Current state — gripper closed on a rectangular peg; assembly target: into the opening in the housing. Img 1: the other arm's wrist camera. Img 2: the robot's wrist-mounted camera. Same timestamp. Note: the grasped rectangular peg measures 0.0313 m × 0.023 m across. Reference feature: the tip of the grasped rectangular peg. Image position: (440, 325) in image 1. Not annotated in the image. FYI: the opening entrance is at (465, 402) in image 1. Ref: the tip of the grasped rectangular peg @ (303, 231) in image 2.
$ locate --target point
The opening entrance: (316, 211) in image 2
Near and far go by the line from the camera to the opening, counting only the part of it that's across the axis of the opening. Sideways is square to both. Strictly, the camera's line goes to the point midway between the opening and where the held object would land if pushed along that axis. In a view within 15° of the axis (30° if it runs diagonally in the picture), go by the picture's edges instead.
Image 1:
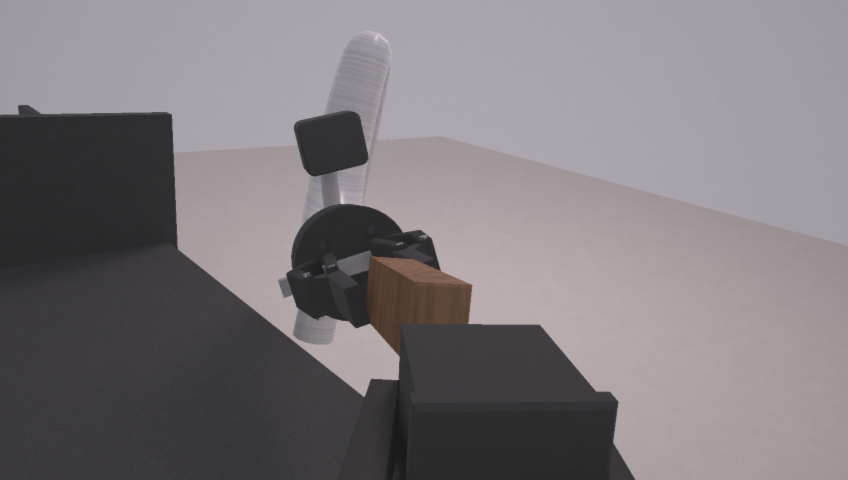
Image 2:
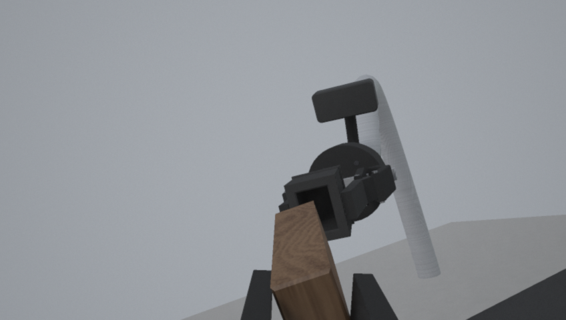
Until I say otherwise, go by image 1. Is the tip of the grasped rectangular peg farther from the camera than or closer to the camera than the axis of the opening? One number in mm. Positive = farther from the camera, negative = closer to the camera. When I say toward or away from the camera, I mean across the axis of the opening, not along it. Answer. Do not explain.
-0.2
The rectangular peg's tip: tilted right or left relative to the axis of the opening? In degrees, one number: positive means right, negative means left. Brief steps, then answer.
Tip at (440, 325)
50 mm back along its center line: (407, 301)
If it were straight, that would be at (425, 285)
The difference has a component of 22.2 px left
At about 2.2 px/mm, that's 22.2 / 2.2 = 10.1 mm
Its rear end leans asin(10.1 / 50) = 12° that way, so its tip points right
So: 12
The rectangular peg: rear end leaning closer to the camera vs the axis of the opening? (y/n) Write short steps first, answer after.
Tip at (440, 325)
50 mm back along its center line: (407, 301)
If it were straight, that would be at (425, 285)
The difference has a component of 6.9 px farther from the camera
At about 2.09 px/mm, that's 6.9 / 2.09 = 3.3 mm
Its rear end leans asin(3.3 / 50) = 4° that way, so its tip points closer to the camera
So: No
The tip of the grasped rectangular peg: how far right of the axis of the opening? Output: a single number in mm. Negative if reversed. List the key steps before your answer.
Tip at (440, 325), opening at (465, 402)
Gap along the axis ≈ 58.8 mm
Pushed straight in, it lands at (470, 399)
Its miss has a component of 5.3 px right
Scale that way ≈ 3.57 px/mm
Offset = 5.3 / 3.57 = 1.5 mm
So: 1.5
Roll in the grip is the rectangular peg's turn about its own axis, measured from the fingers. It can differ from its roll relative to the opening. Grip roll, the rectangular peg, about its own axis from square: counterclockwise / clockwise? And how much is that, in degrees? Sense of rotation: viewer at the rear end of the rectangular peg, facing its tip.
Counterclockwise, 22°
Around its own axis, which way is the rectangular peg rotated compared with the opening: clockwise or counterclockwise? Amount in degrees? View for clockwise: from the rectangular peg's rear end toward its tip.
Counterclockwise, 4°
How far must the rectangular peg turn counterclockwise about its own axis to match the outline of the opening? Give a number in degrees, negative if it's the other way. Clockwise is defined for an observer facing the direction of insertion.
-4
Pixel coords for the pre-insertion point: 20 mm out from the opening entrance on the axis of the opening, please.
(454, 371)
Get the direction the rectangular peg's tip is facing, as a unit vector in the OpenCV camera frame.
[0.28, 0.08, -0.96]
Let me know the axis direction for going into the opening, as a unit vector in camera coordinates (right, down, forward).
[0.11, 0.22, -0.97]
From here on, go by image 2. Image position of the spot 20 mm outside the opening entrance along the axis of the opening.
(313, 217)
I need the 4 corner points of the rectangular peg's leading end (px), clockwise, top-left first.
(277, 214), (311, 202), (327, 247), (294, 258)
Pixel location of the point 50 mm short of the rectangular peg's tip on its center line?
(308, 269)
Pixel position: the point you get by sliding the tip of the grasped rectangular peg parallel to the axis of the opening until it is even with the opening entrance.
(314, 210)
